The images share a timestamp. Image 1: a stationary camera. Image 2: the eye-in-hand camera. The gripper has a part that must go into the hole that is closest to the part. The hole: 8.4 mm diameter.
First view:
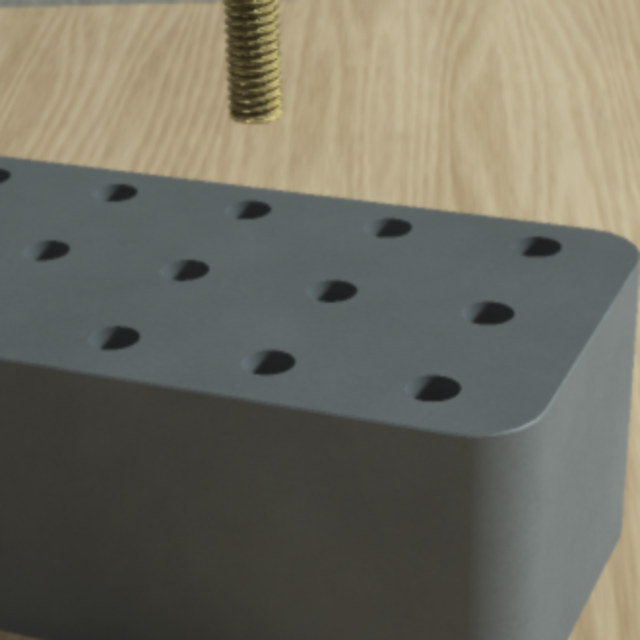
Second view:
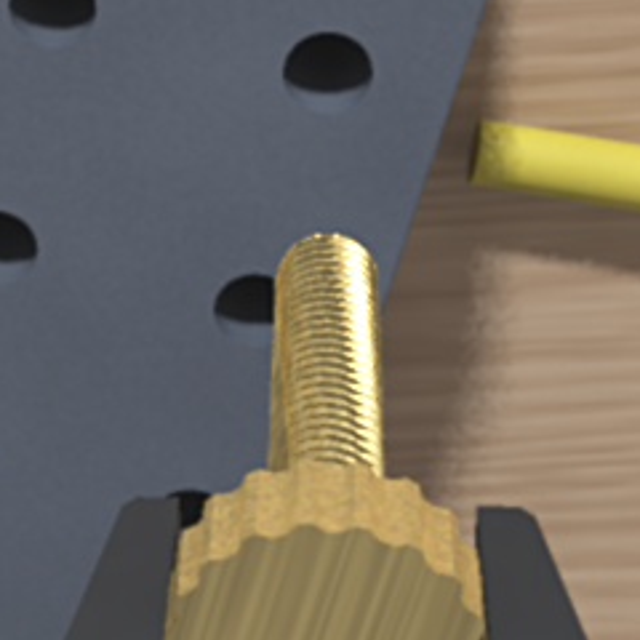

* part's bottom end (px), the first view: (256, 115)
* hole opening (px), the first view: (268, 362)
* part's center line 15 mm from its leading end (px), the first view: (251, 9)
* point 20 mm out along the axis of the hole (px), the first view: (262, 241)
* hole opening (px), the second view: (327, 72)
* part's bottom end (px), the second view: (327, 276)
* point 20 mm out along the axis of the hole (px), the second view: (327, 166)
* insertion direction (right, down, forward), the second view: [0.14, -0.46, 0.88]
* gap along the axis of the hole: 39.3 mm
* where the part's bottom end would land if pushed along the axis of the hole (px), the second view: (327, 74)
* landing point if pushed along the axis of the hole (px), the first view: (267, 362)
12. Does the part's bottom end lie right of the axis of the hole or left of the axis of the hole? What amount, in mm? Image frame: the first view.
left, 0.2 mm
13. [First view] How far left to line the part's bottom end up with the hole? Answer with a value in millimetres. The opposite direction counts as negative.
-0.2
